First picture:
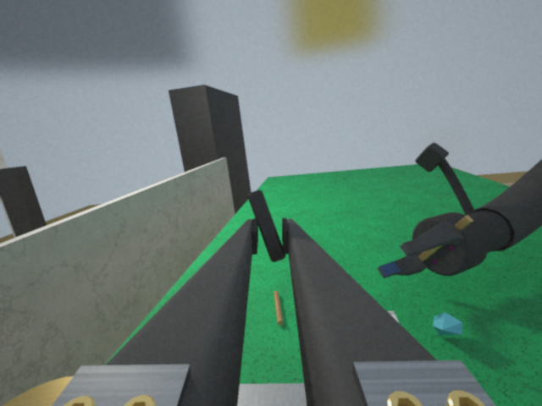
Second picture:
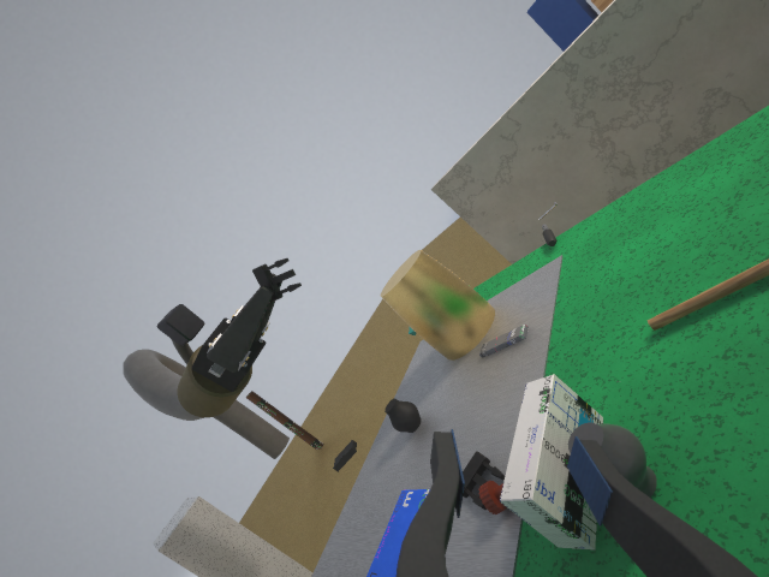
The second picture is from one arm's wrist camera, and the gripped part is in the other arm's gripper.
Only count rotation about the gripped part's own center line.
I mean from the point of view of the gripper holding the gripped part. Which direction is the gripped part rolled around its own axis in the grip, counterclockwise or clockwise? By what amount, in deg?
20° counterclockwise
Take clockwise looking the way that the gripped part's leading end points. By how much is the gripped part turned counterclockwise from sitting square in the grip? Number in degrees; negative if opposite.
20
